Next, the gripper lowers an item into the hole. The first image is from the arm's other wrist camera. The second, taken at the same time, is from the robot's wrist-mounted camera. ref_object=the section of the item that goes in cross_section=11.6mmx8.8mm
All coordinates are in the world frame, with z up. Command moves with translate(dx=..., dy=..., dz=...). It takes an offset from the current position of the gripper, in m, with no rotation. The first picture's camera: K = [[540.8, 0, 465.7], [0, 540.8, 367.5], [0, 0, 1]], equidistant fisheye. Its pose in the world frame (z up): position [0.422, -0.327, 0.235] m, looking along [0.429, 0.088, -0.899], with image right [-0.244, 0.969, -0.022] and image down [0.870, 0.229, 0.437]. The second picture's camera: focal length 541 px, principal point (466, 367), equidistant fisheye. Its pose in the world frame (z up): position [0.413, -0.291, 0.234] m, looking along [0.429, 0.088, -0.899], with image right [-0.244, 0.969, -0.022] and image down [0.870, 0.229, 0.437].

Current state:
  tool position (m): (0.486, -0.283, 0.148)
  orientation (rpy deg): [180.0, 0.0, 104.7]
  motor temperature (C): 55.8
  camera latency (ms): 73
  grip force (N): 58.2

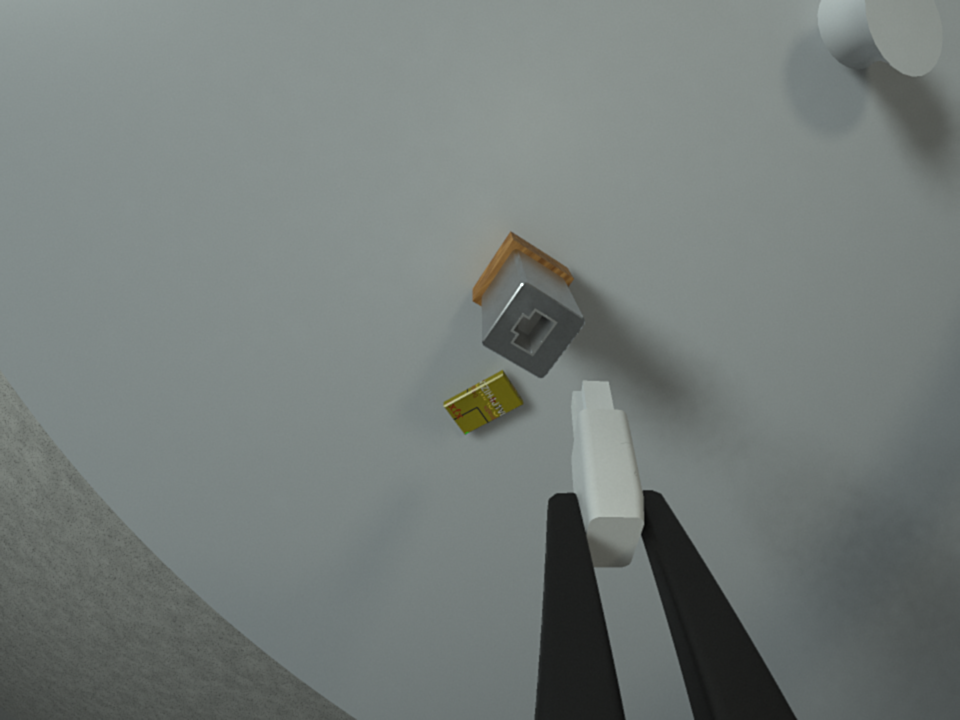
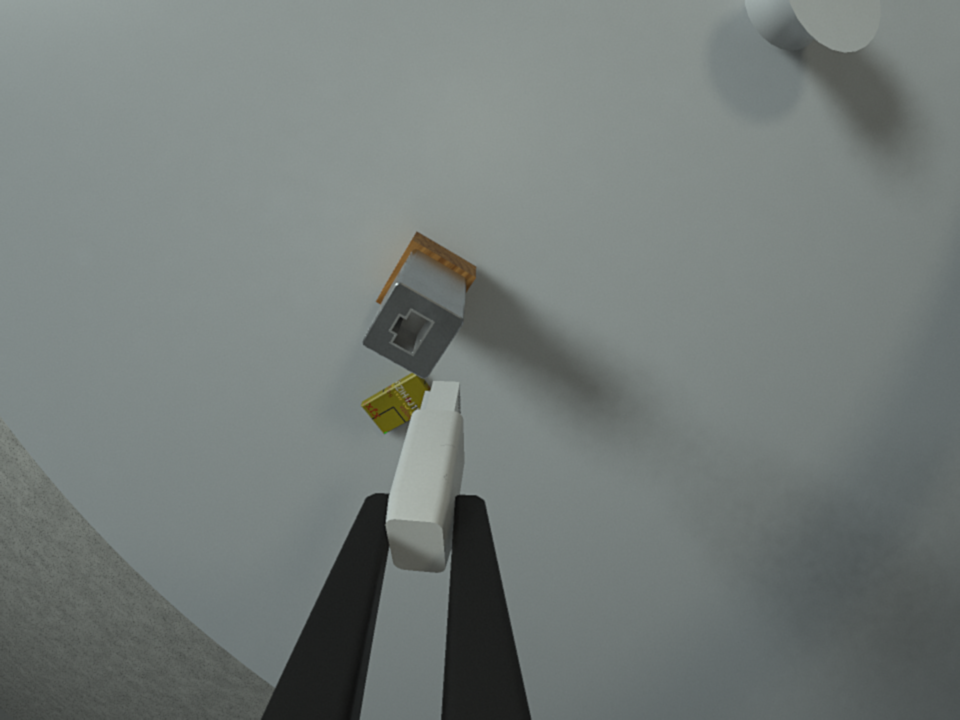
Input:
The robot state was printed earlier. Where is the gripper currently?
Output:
(0.486, -0.283, 0.148)
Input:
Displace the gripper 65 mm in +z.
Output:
translate(dx=0.000, dy=0.000, dz=0.065)
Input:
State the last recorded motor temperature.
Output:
55.8 C
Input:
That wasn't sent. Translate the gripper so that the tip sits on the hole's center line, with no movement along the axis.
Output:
translate(dx=-0.001, dy=-0.013, dz=0.000)
